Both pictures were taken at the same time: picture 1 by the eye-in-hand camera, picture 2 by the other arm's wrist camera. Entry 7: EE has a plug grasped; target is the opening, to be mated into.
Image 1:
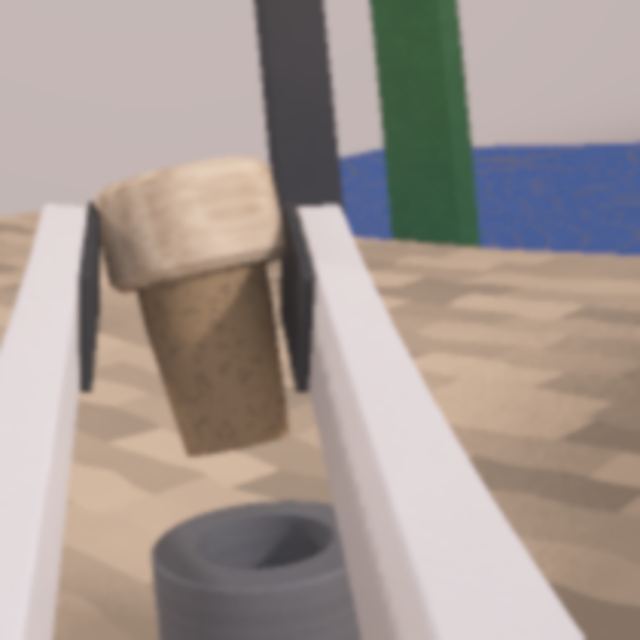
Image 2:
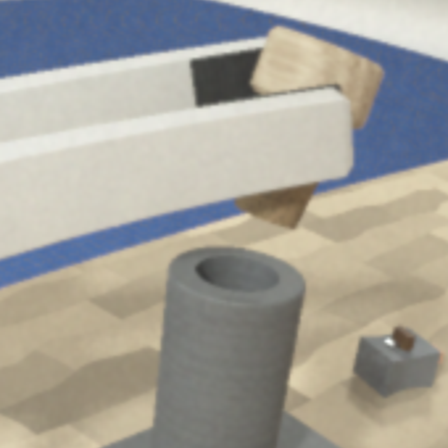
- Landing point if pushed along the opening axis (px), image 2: [257, 269]
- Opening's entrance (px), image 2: [237, 273]

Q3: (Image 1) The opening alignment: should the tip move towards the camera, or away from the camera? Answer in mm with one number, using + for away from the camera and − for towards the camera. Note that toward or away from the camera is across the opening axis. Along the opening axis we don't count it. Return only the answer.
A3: -4

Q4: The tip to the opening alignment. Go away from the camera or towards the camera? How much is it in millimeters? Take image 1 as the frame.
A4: 4 mm towards
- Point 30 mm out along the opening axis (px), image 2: [258, 106]
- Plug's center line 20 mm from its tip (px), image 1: [200, 273]
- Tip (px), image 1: [238, 445]

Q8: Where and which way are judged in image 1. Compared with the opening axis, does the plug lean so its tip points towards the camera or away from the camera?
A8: Towards

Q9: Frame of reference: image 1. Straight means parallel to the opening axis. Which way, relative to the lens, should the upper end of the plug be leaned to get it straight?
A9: Toward the lens
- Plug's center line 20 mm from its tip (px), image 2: [306, 107]

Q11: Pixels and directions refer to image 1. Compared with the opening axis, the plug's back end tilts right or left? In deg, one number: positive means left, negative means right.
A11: 7

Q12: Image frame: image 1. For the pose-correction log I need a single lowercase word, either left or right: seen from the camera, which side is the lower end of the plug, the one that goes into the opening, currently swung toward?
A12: right

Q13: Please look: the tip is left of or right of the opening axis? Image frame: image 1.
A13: Left

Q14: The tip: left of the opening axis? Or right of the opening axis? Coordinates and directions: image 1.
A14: Left
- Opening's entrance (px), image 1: [264, 540]
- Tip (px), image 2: [265, 215]
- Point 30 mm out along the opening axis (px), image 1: [241, 282]
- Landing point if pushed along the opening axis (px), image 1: [246, 528]

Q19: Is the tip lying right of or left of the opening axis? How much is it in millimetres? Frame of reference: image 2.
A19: 3 mm right

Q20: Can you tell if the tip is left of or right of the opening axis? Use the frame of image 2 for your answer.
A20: Right

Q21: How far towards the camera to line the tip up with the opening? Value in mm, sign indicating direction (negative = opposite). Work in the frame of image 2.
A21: 3

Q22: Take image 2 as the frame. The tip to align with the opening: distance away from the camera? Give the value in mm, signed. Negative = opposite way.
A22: -3
